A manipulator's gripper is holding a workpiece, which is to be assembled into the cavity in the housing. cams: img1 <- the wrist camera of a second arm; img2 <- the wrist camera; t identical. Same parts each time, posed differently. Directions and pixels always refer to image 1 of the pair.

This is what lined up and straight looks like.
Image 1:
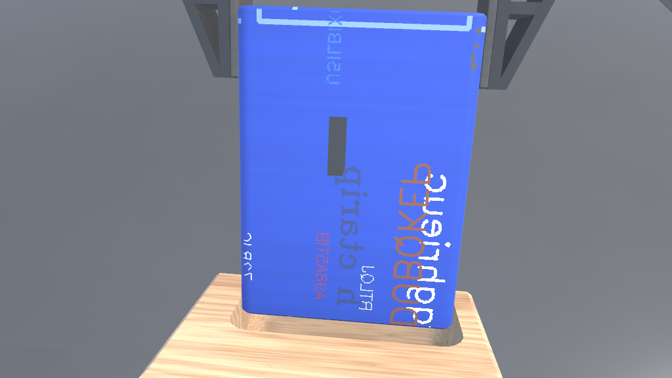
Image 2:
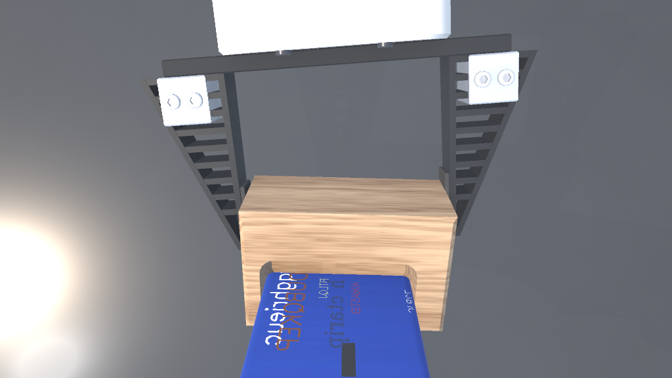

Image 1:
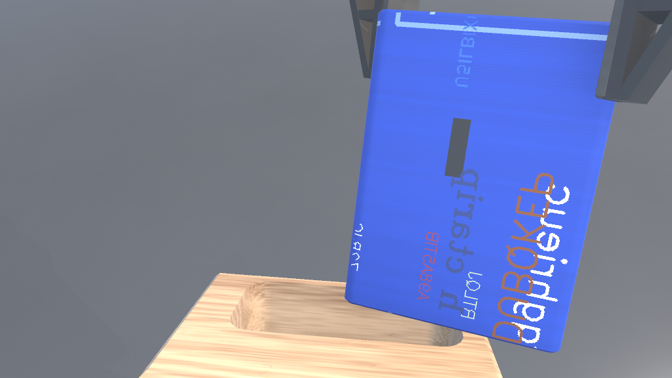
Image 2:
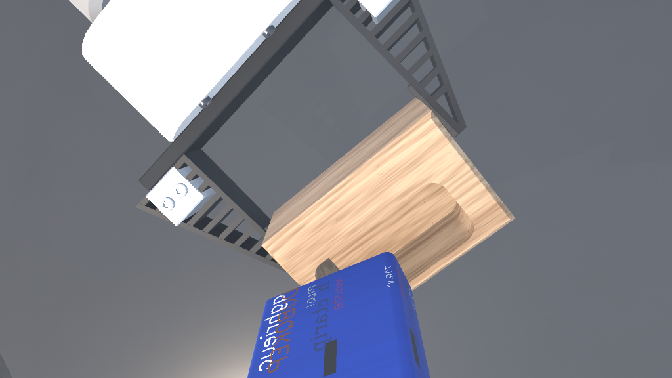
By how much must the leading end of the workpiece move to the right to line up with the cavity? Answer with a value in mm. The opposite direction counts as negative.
-25
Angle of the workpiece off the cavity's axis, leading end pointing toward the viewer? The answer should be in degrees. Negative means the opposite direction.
4
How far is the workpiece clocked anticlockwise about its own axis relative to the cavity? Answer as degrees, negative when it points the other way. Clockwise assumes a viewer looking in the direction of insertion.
-14
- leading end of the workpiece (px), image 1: (448, 310)
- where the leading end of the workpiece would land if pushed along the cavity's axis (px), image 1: (447, 317)
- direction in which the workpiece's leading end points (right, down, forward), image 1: [-0.11, 0.97, 0.20]
